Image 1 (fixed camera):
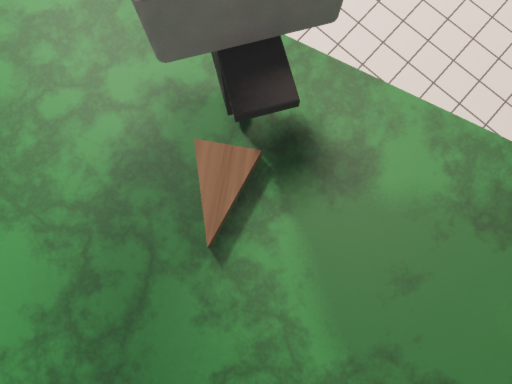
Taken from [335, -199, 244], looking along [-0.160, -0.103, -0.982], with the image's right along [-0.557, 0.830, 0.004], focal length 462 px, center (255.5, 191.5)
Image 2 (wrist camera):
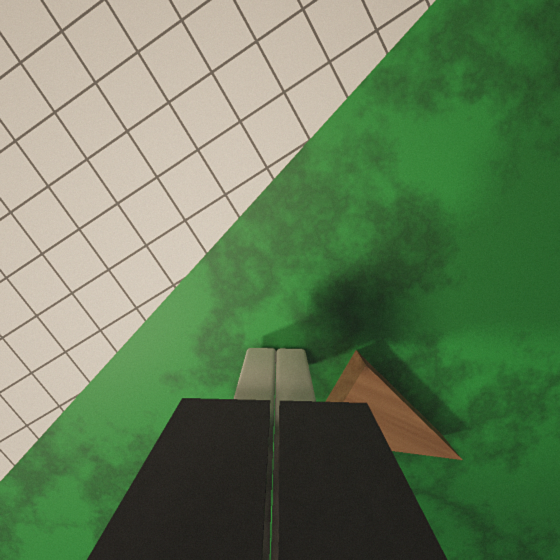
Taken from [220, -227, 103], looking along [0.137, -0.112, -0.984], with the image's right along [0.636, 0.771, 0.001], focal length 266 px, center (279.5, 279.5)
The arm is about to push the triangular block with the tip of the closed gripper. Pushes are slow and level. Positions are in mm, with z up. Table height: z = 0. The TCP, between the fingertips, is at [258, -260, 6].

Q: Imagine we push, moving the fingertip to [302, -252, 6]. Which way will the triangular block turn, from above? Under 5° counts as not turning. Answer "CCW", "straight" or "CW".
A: CCW
